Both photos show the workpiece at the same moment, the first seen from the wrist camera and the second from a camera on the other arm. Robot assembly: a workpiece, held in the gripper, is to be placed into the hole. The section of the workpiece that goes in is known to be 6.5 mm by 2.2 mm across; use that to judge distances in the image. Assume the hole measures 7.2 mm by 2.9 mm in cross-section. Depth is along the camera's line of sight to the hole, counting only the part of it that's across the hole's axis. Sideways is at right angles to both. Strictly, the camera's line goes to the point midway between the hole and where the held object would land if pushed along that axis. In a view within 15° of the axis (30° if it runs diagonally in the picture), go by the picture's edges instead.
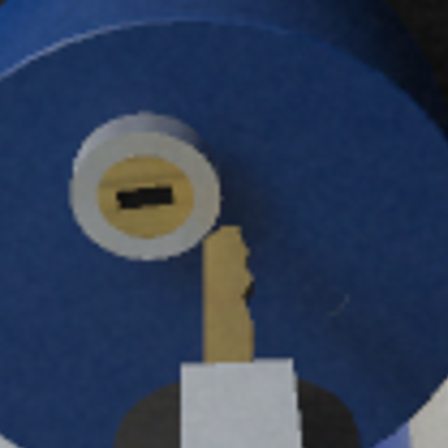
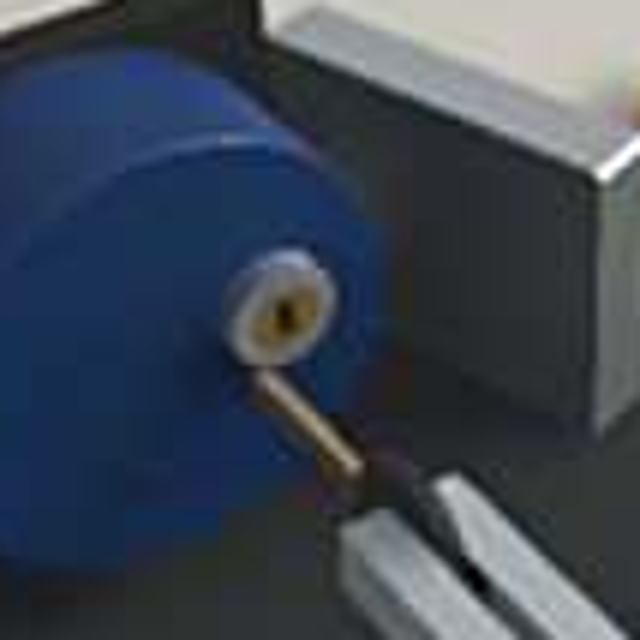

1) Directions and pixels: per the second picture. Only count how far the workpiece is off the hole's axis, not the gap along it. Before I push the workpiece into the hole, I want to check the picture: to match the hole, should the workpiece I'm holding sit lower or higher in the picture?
higher
